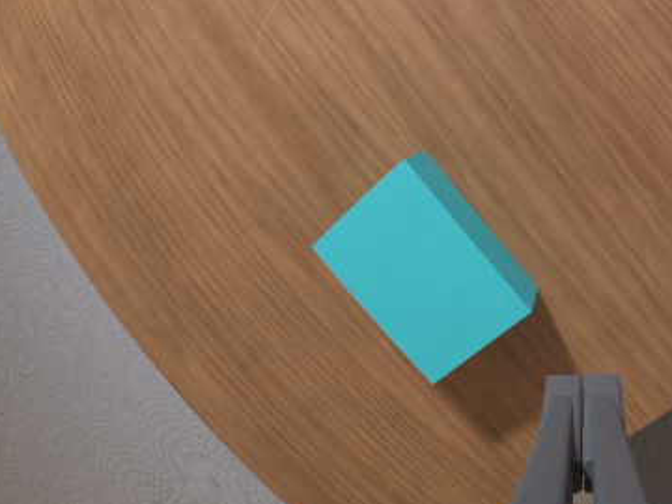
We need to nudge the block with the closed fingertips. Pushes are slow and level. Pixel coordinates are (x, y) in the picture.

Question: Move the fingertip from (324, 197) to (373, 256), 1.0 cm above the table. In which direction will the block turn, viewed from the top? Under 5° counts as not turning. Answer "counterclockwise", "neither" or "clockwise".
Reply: counterclockwise
